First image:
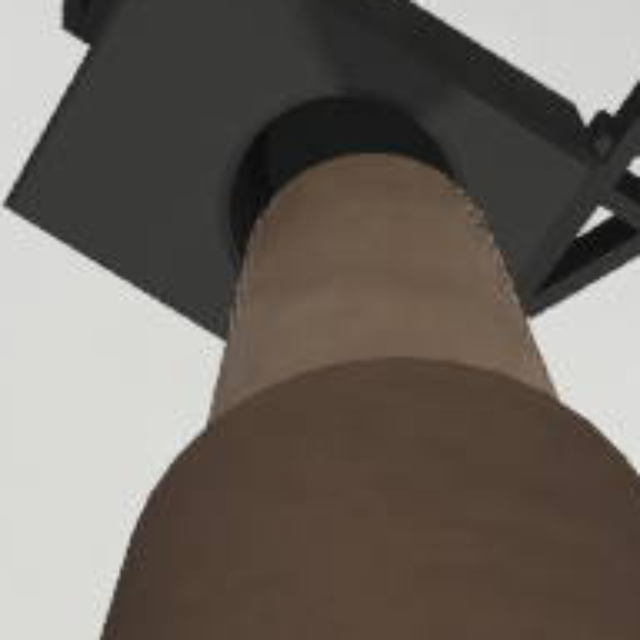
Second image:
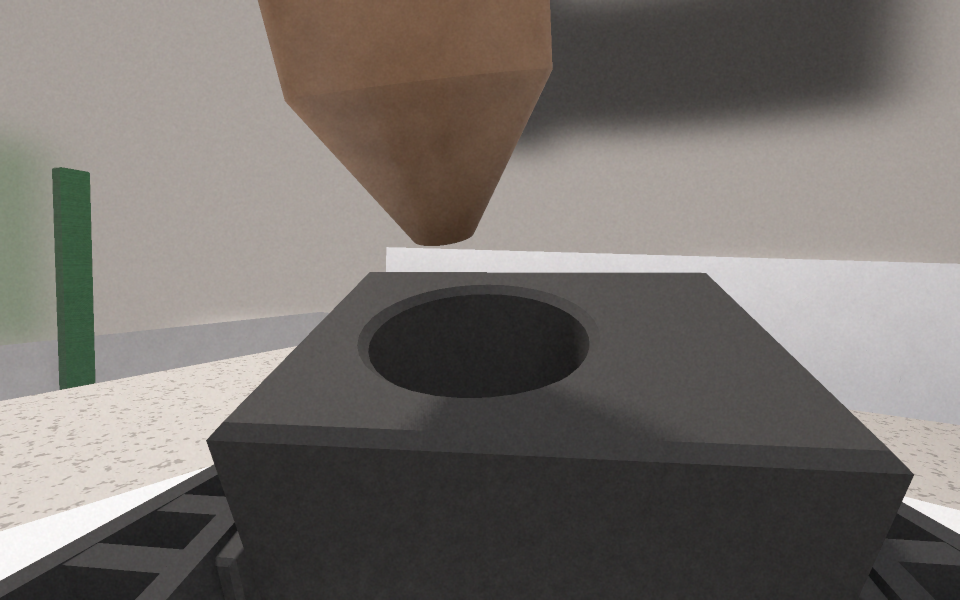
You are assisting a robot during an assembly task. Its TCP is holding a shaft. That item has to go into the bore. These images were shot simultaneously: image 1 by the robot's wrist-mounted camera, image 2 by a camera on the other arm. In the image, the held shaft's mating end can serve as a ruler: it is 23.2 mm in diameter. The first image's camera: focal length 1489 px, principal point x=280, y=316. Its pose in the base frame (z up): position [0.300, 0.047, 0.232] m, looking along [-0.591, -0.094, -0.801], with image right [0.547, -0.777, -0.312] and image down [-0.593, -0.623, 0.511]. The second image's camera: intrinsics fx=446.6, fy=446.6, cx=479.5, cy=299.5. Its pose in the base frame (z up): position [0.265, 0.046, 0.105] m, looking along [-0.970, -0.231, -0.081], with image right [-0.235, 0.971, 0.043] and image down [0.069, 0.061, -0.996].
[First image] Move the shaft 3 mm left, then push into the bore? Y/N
No. Tilt the shaft's tail end 5° left, pivoting on its leading end. Then make that move, and slide it straight in.
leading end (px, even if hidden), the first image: x=367, y=241
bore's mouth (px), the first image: x=342, y=213
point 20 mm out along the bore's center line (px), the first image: x=326, y=260
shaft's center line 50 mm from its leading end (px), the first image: x=382, y=425
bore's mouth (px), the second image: x=478, y=327
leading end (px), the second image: x=443, y=236
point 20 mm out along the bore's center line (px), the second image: x=470, y=143
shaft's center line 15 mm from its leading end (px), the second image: x=419, y=72
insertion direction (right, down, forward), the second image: [0.04, 0.92, 0.39]
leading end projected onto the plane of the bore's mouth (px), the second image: x=450, y=333
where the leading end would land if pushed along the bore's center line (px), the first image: x=373, y=216
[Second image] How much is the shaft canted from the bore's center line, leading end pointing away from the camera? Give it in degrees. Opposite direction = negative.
1
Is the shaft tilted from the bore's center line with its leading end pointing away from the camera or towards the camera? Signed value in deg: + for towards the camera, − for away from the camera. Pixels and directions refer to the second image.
-1
